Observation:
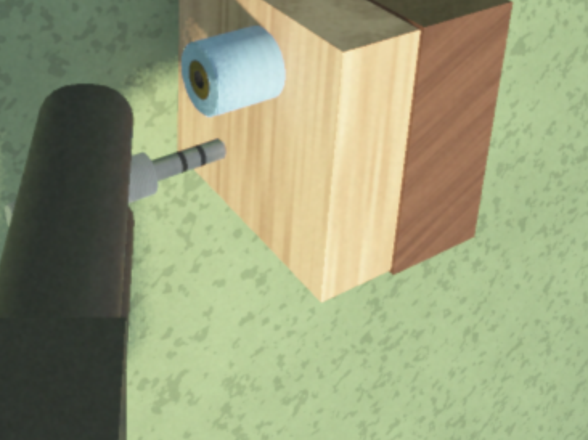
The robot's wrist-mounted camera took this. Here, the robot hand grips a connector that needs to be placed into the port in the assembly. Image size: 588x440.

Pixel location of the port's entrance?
(199, 79)

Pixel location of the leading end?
(222, 147)

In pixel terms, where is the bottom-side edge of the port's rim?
(201, 89)

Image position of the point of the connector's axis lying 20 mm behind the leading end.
(113, 184)

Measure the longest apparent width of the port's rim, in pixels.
19

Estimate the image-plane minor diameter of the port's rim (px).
9

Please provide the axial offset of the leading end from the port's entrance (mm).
9

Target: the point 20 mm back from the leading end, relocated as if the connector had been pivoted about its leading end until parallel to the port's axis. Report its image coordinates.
(113, 184)

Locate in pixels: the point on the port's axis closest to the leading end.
(158, 91)

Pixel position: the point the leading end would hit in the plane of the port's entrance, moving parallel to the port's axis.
(266, 133)

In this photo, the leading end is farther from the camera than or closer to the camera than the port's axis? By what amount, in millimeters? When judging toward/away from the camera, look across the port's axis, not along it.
19 mm closer

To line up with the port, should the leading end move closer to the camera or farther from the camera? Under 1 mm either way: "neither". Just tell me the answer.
Farther

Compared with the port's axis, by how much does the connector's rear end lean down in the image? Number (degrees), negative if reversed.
0

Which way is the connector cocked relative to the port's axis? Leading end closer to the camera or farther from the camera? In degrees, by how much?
0°

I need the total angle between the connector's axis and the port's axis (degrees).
0
